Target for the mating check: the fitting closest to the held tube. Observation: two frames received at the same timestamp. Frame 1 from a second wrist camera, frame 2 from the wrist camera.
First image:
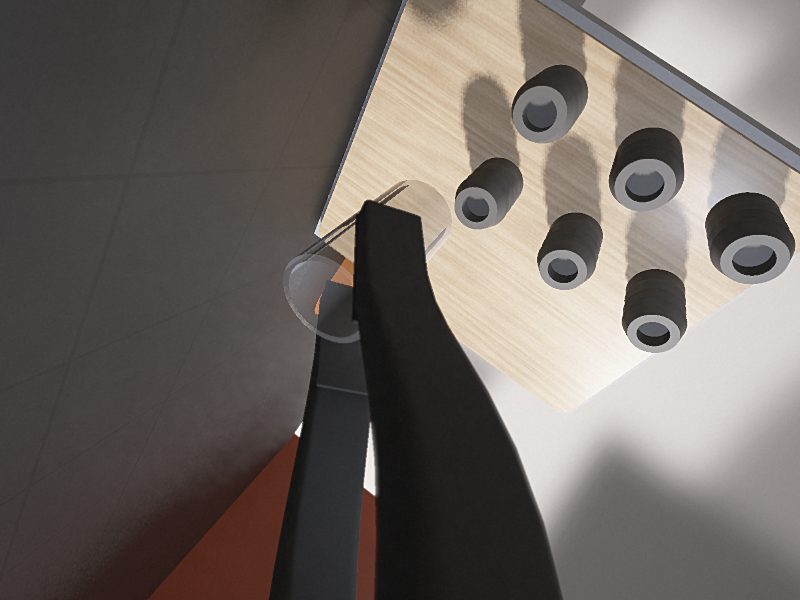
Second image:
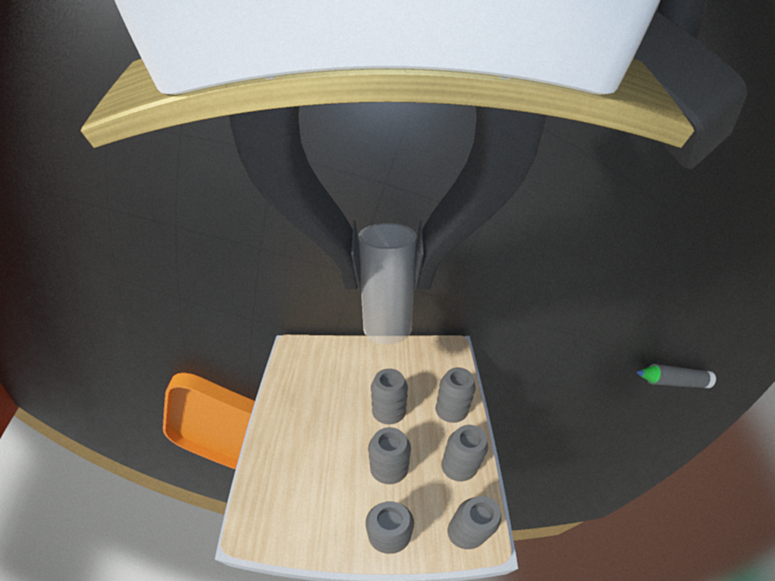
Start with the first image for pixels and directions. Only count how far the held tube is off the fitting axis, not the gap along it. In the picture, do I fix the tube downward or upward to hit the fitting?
Fix it downward in the picture.
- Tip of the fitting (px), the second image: [389, 379]

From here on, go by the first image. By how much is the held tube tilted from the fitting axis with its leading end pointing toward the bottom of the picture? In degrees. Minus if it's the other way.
0

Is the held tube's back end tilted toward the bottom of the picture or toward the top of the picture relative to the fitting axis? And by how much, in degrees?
0°
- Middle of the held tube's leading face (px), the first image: [416, 216]
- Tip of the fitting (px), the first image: [475, 208]

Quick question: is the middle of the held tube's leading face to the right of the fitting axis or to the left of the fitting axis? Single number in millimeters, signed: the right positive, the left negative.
-9.9
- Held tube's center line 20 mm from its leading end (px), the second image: [387, 289]
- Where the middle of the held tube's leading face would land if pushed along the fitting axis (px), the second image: [387, 361]

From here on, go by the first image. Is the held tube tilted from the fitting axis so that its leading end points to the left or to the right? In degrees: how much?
0°
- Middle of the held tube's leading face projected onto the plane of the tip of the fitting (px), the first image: [445, 190]
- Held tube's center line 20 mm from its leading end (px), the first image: [381, 249]
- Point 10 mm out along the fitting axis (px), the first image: [464, 221]
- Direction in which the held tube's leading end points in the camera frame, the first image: [0.44, -0.51, 0.74]
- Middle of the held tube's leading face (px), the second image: [387, 327]
